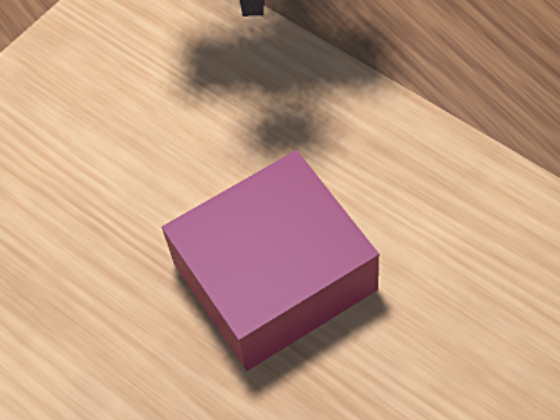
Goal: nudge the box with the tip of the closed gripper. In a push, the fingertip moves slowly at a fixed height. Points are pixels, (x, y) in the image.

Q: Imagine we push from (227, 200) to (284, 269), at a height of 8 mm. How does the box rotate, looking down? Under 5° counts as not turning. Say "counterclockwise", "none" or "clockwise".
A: clockwise
